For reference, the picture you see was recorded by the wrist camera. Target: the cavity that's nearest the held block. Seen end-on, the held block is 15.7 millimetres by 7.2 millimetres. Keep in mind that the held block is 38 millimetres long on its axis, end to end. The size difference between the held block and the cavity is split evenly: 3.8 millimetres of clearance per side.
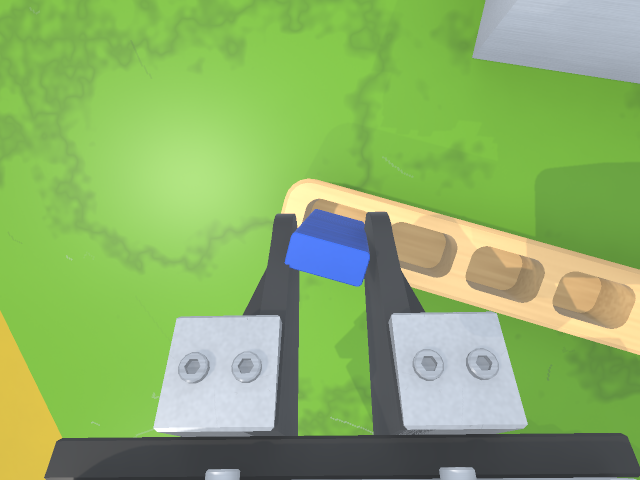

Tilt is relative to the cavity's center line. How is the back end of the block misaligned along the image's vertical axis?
Tilted down
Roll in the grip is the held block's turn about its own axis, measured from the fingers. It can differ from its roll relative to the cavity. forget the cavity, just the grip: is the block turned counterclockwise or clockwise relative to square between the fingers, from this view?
clockwise
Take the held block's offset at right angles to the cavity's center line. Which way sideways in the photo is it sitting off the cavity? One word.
right
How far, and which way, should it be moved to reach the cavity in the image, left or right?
1 mm left
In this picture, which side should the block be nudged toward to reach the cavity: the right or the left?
It should be nudged toward the left.
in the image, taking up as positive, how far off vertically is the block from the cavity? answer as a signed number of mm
+1 mm
